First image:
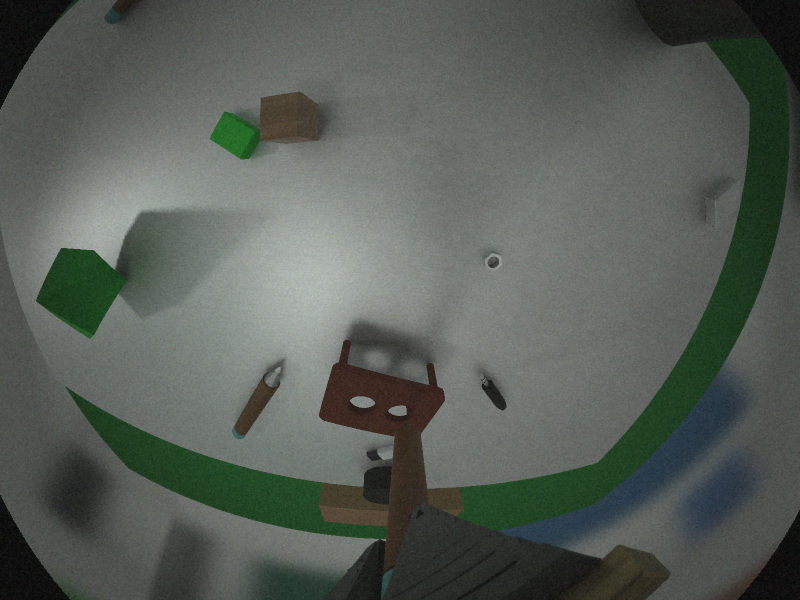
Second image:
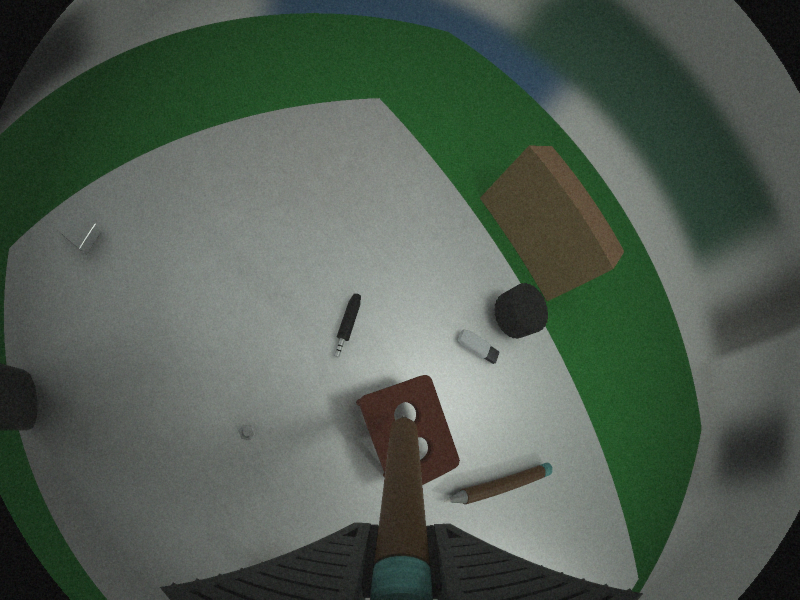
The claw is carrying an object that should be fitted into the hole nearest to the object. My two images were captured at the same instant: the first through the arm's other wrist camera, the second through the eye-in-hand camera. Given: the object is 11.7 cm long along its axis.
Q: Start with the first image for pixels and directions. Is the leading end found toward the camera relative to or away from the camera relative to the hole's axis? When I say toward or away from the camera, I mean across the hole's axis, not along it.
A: toward

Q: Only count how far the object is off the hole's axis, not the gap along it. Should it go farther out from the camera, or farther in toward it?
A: Farther out from the camera, 5 mm.

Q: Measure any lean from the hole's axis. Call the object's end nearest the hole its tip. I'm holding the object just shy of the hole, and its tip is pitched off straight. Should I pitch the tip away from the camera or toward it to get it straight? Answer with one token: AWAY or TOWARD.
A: TOWARD
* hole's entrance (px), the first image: (400, 415)
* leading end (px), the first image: (407, 423)
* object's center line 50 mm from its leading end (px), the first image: (408, 470)
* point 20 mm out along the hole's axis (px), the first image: (401, 441)
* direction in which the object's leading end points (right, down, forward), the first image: [0.00, 0.00, 1.00]
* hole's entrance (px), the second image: (407, 415)
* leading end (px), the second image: (403, 416)
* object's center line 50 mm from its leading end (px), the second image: (403, 462)
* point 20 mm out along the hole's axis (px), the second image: (420, 416)
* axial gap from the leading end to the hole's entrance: 10 mm
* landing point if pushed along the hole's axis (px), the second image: (398, 415)
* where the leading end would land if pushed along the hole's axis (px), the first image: (406, 410)
